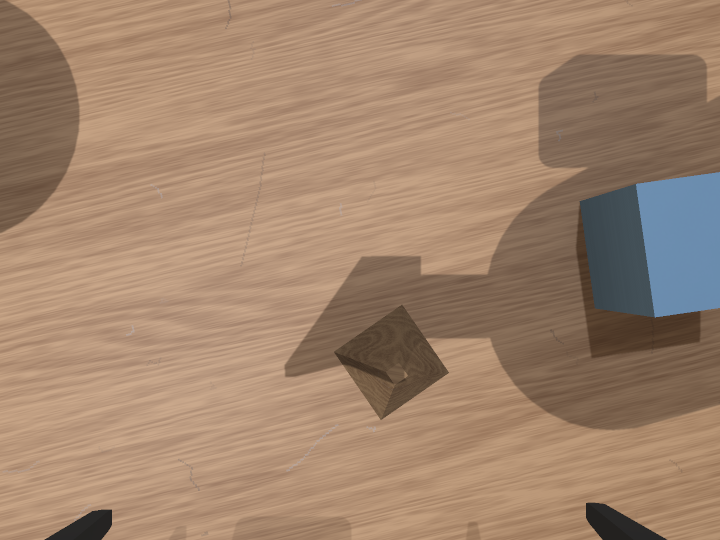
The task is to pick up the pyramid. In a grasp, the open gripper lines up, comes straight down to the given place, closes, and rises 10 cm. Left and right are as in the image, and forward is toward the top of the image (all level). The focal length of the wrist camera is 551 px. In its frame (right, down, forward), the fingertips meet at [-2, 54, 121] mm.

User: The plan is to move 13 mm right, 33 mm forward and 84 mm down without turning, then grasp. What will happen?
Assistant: A finger catches its edge, and pushes it aside.

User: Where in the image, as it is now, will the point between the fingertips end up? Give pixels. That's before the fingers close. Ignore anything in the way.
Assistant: [384, 326]
